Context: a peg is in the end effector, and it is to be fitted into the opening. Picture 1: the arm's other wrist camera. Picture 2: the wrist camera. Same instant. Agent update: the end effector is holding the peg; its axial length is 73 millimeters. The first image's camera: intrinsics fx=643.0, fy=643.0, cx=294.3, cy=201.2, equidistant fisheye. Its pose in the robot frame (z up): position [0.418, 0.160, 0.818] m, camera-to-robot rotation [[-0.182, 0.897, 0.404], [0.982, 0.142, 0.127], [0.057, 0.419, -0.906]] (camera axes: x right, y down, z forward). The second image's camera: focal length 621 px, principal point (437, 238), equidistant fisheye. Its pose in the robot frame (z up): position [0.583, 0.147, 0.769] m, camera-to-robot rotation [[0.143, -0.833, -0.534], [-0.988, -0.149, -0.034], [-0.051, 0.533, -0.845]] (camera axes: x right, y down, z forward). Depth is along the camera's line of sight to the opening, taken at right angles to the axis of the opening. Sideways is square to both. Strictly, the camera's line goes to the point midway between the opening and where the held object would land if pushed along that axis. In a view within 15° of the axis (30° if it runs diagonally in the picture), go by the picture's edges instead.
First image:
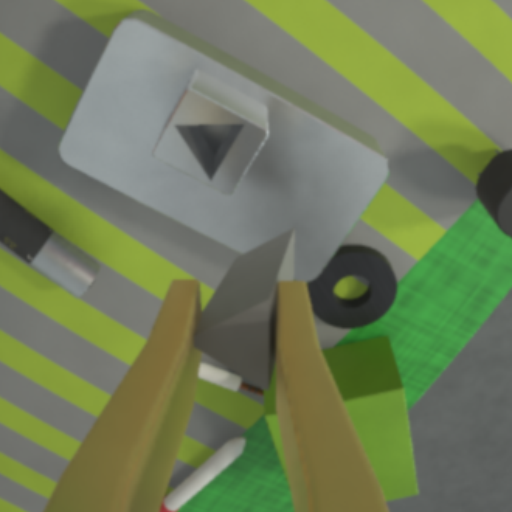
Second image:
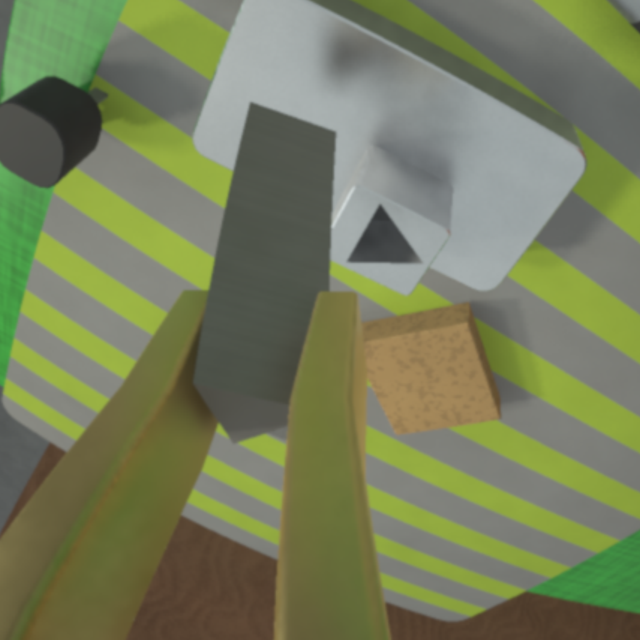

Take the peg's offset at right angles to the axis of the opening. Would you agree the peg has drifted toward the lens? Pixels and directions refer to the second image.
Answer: Yes
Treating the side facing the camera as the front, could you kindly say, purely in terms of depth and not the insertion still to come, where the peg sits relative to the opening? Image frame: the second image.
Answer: In front of it
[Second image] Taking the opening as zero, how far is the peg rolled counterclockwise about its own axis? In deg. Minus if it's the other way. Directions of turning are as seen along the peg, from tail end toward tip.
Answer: 30.1
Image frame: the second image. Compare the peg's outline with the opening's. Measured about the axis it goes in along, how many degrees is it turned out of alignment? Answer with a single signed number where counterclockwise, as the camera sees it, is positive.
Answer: +30.1 degrees
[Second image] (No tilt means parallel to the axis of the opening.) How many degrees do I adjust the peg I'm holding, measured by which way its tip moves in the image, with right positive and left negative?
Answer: 13.2°
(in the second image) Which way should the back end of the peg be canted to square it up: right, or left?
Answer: It should be canted left.
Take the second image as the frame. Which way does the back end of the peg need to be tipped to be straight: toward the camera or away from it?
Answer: The back end needs to be tipped toward the camera.
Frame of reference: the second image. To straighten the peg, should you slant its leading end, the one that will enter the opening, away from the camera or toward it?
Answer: away
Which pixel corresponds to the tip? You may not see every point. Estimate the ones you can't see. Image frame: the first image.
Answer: (274, 259)
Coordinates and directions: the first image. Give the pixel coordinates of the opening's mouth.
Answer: (209, 143)
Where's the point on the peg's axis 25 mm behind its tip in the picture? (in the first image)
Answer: (265, 281)
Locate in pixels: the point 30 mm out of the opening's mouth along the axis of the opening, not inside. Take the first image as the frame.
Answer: (202, 180)
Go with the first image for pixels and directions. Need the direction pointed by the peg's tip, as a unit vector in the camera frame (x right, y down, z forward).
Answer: [0.07, -0.17, 0.98]
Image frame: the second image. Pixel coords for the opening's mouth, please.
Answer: (383, 243)
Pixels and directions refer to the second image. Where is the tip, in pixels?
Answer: (284, 136)
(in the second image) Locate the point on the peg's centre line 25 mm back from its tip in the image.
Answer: (273, 208)
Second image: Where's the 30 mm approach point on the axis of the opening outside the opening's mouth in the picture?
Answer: (367, 311)
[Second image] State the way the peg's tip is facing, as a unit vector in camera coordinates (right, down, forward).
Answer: [-0.09, -0.73, 0.68]
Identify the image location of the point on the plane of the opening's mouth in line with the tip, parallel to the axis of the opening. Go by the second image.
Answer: (294, 121)
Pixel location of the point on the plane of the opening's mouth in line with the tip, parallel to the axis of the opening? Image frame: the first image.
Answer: (273, 245)
